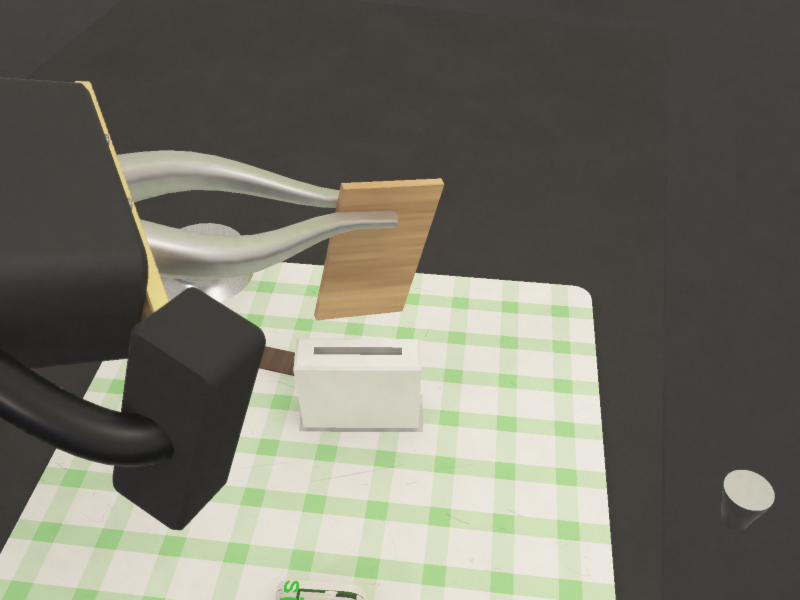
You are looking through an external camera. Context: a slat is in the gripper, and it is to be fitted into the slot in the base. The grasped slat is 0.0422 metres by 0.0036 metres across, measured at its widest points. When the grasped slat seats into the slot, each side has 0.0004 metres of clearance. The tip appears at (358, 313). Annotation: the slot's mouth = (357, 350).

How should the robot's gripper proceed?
Tilt the slat's tail end 12° left and 3° toward the camera, pivoting on its tip. Twist it 17° clockwise, as seen from its tail end. Move the slat 1.6 mm left and 1.9 mm toward the camera. Then push it straight in.
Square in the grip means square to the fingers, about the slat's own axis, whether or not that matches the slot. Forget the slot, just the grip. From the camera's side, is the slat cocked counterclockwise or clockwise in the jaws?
clockwise
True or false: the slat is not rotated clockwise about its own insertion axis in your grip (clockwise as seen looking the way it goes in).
False
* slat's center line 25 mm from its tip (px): (368, 276)
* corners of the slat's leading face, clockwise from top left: (313, 314), (400, 305), (402, 311), (315, 320)
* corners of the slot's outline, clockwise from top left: (314, 346), (401, 347), (401, 354), (313, 354)
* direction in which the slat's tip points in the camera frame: [-0.21, 0.65, 0.73]
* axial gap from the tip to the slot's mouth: 27.9 mm
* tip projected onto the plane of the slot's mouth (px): (361, 347)
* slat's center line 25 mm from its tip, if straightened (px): (356, 278)
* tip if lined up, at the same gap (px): (355, 316)
